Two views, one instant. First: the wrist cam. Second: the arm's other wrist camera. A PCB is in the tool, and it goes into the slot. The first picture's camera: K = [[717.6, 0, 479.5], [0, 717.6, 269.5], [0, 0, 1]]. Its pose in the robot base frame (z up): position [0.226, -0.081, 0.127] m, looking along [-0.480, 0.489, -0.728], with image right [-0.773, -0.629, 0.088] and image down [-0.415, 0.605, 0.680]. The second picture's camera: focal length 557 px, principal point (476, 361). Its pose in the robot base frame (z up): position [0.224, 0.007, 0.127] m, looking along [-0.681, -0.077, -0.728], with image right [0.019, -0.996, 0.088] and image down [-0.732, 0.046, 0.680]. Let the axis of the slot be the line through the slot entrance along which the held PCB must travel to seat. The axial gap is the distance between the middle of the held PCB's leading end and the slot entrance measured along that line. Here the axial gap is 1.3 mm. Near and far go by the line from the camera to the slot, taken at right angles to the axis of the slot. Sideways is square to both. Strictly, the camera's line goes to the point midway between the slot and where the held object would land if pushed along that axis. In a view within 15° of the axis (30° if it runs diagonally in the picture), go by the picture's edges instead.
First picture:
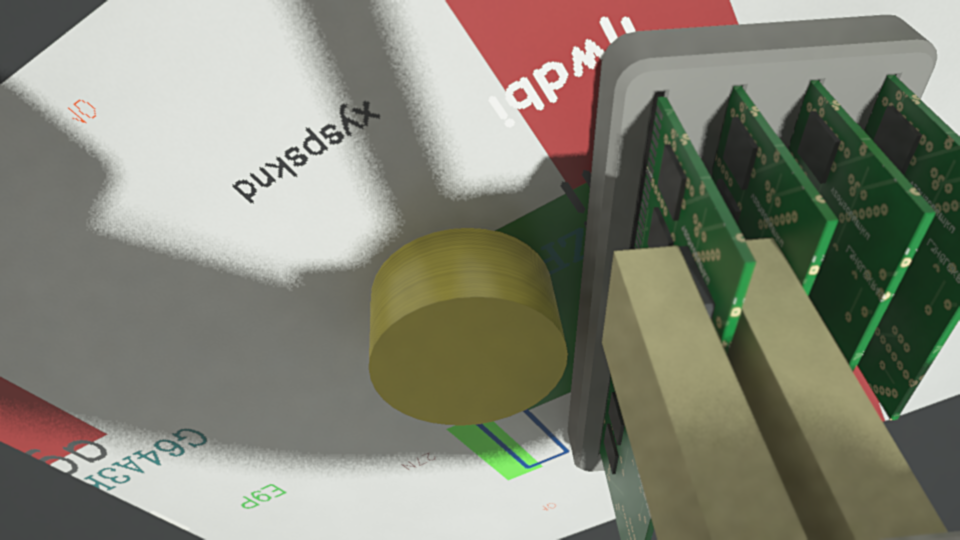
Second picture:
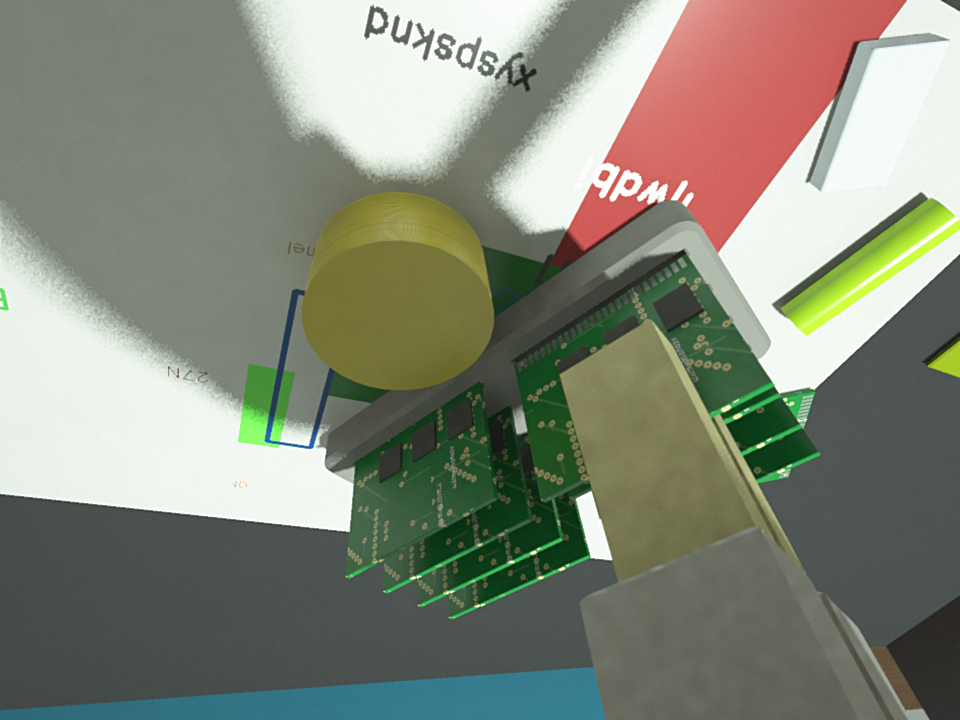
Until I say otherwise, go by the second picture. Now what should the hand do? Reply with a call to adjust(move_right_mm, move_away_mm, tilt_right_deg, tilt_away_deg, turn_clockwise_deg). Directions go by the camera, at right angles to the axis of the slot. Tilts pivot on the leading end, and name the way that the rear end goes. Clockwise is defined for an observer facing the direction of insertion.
adjust(-0.1, 0.2, 0, 0, 0)
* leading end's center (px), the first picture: (643, 212)
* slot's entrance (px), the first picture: (642, 208)
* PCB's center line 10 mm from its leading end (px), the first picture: (656, 243)
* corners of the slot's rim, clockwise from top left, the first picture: (655, 94), (666, 93), (632, 298), (623, 299)
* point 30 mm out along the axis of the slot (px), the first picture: (684, 312)
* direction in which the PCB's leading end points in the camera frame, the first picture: [-0.09, -0.68, 0.73]
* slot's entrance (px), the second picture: (594, 311)
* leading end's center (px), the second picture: (595, 314)
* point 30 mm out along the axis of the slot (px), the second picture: (625, 392)
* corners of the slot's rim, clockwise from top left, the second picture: (512, 361), (683, 250), (686, 255), (517, 364)
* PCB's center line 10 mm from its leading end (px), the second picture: (605, 338)
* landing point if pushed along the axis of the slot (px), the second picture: (594, 311)
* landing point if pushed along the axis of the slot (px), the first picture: (641, 208)
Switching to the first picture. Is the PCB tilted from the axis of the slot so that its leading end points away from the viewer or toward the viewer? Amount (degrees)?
0.0 degrees
